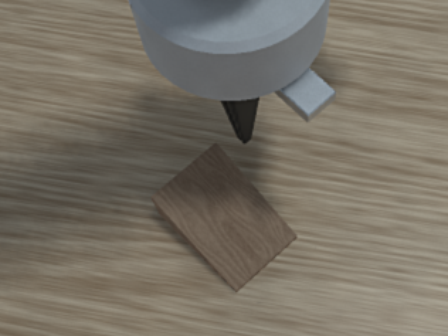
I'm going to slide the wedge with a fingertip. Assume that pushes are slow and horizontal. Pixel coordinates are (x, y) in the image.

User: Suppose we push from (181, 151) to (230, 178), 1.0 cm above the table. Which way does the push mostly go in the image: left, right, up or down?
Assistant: right

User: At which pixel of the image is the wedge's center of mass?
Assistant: (216, 210)

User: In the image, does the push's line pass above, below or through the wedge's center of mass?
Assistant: Above it

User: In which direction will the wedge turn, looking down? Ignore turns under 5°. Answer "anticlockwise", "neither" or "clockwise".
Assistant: clockwise
